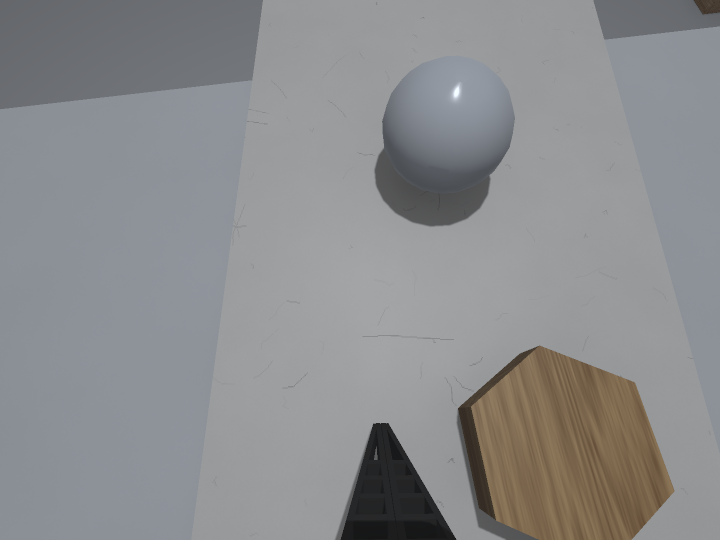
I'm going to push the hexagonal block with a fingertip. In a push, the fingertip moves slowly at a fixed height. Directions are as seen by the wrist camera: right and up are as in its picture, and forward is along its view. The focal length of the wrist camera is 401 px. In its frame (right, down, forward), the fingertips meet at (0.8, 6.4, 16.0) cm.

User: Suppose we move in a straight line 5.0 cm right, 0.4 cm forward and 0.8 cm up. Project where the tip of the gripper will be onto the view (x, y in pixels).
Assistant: (502, 406)

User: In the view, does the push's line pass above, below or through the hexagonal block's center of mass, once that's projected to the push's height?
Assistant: Above it

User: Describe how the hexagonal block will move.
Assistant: It slides, and turns clockwise by about 5° (seen from above).

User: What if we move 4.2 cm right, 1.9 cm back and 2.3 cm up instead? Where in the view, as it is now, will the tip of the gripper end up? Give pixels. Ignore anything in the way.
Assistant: (502, 385)

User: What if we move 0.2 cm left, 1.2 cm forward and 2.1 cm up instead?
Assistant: (374, 370)

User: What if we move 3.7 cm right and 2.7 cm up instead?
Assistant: (473, 362)
